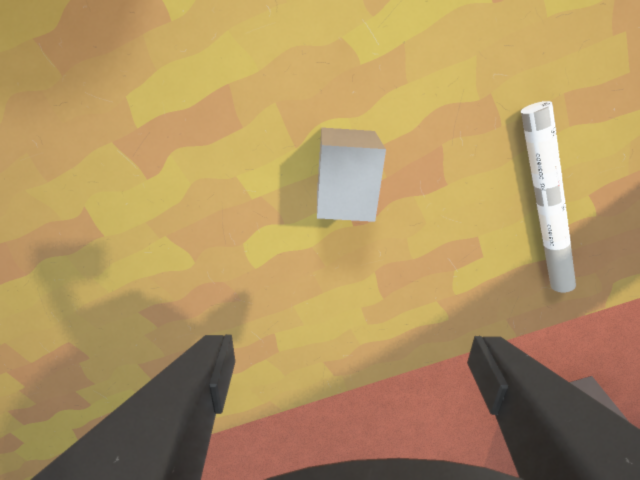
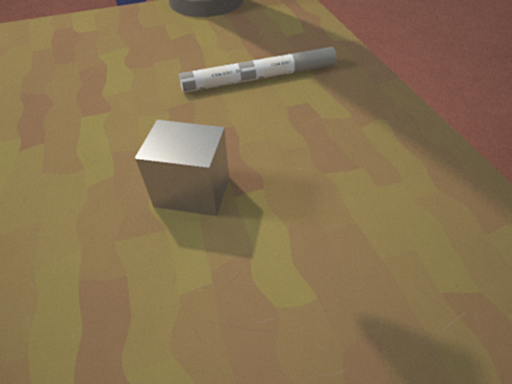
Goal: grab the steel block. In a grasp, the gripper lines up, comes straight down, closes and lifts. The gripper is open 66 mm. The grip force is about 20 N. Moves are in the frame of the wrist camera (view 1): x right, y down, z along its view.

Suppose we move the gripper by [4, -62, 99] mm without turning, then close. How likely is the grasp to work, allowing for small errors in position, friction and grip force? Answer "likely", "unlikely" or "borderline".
borderline

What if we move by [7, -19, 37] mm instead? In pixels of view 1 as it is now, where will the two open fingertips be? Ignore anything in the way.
[274, 269] and [447, 270]

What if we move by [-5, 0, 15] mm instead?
[228, 334] and [435, 335]

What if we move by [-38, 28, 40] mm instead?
[160, 390] and [330, 391]

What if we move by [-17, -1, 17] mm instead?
[193, 327] and [395, 328]

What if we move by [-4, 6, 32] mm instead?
[244, 338] and [424, 339]

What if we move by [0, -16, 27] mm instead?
[251, 279] and [439, 280]

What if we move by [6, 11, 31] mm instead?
[270, 352] and [452, 353]

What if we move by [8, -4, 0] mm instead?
[264, 333] and [500, 334]
